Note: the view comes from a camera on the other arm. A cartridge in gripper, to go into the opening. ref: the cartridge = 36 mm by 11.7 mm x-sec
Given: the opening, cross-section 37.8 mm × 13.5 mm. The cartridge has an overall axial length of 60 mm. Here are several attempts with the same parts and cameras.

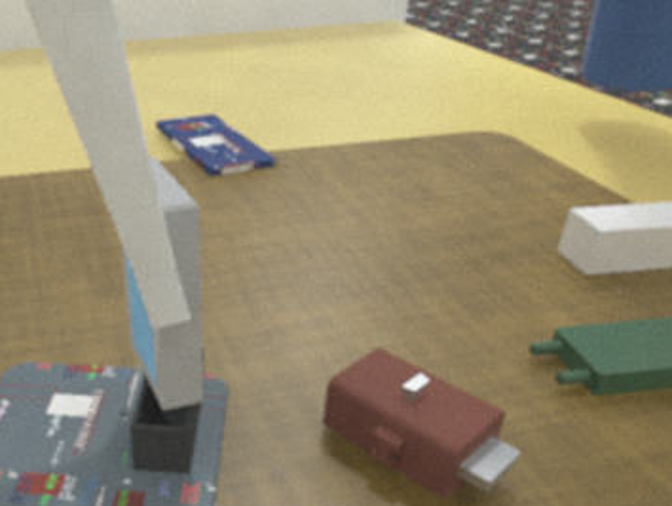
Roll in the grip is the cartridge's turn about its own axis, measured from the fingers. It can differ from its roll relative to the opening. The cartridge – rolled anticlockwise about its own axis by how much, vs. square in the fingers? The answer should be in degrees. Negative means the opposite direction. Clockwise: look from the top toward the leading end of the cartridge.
10
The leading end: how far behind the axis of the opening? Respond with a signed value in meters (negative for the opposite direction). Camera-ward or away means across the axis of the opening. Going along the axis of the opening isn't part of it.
0.0025
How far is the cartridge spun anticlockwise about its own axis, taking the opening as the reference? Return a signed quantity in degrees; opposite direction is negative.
25
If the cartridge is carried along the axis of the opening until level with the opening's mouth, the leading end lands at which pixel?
(165, 379)

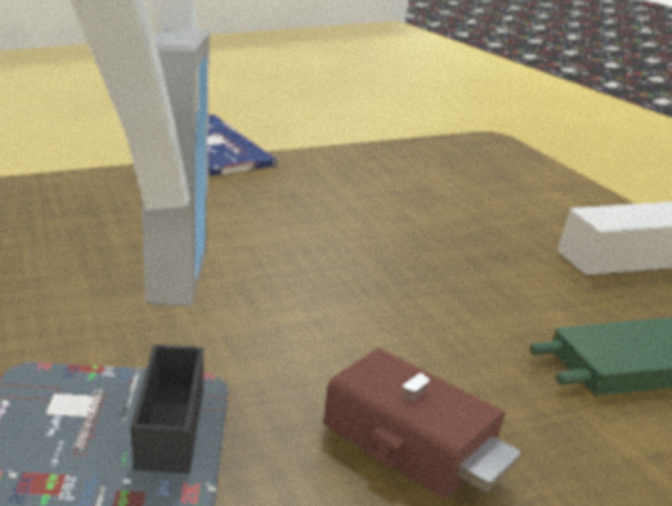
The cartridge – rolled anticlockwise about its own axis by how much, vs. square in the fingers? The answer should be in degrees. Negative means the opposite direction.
0
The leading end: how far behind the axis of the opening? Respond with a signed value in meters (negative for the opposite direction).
-0.0006
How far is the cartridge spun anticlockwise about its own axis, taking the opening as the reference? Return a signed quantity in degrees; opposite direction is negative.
0
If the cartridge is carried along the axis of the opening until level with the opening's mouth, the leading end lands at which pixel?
(181, 384)

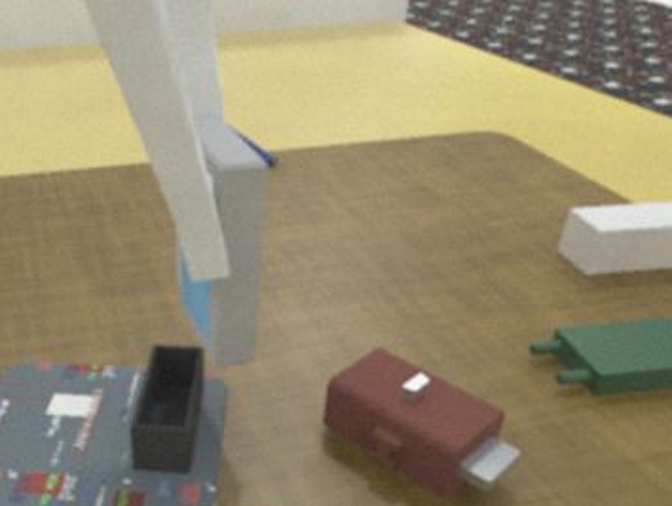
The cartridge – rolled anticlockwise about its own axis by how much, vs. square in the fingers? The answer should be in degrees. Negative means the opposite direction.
25
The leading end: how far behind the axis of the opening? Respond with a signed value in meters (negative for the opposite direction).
0.0100
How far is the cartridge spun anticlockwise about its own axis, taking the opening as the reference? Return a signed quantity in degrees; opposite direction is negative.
25
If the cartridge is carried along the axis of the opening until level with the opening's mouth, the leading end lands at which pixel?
(213, 363)

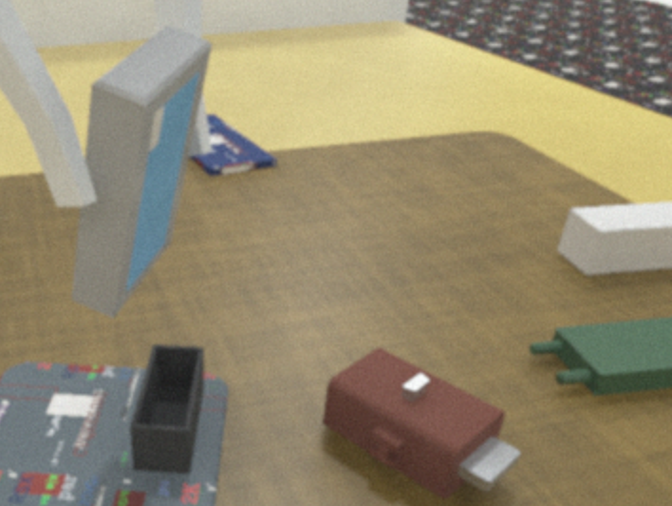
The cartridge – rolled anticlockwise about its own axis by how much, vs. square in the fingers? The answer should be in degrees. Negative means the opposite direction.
18
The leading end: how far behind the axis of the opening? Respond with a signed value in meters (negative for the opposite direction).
0.0021
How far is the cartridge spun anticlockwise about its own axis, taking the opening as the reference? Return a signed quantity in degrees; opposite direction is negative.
-15
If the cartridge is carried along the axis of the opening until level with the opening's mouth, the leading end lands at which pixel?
(132, 382)

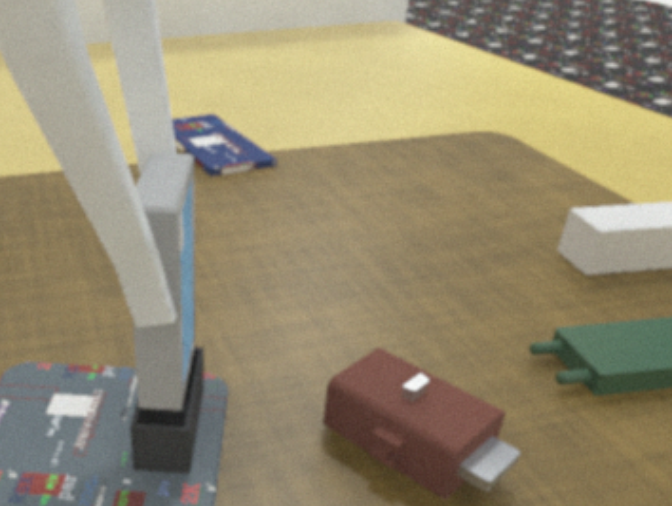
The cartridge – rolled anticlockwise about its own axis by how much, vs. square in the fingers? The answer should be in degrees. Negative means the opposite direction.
0
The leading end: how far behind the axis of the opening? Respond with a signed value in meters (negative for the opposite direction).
0.0000
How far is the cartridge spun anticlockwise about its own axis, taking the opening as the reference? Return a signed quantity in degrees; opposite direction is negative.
0
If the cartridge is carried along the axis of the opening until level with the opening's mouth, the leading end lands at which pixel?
(169, 384)

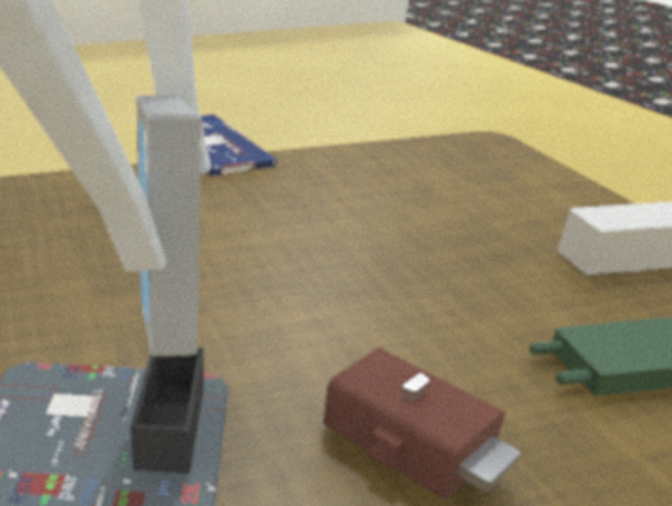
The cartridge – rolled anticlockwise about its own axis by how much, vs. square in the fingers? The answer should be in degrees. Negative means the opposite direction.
23
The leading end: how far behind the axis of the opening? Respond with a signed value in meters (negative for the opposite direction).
-0.0022
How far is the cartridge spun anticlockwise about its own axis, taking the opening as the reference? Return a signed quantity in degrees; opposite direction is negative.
15
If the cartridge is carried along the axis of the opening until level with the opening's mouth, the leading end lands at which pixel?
(168, 388)

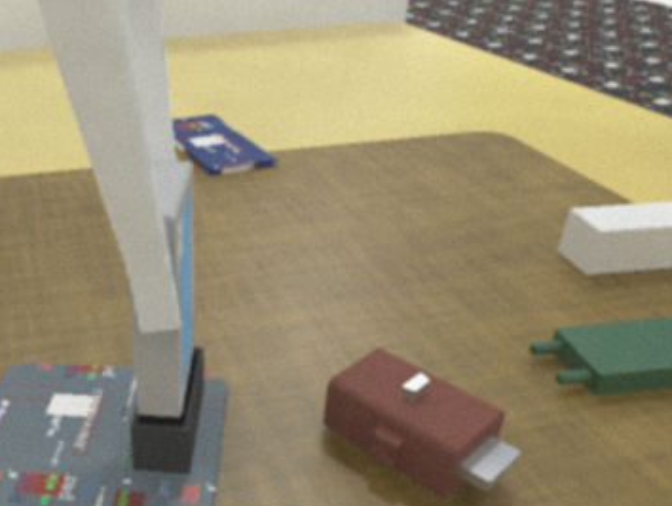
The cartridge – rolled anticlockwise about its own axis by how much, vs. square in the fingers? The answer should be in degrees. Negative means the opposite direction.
-5
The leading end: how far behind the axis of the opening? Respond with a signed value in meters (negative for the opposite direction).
-0.0008
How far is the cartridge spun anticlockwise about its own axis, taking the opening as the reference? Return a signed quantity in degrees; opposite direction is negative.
0
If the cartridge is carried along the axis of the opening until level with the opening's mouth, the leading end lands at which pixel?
(168, 385)

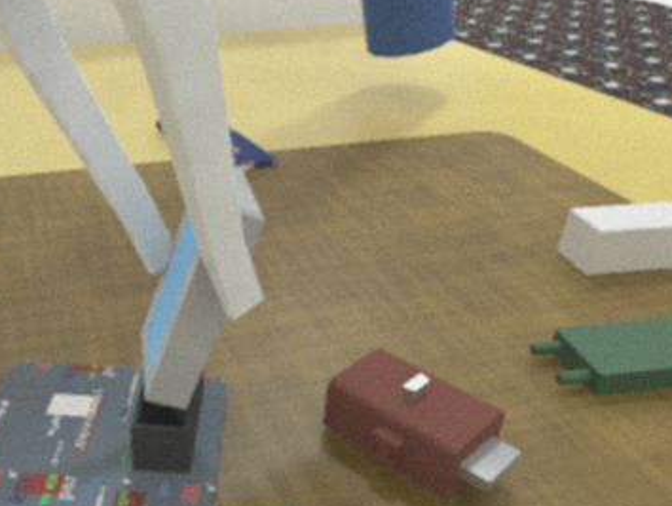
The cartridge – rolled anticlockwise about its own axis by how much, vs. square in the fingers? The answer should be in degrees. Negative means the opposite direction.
-22
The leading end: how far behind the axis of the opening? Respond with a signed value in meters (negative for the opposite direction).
0.0011
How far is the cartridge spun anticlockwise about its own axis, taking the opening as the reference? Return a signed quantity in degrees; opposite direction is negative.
11
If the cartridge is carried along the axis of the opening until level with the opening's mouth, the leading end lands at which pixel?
(162, 382)
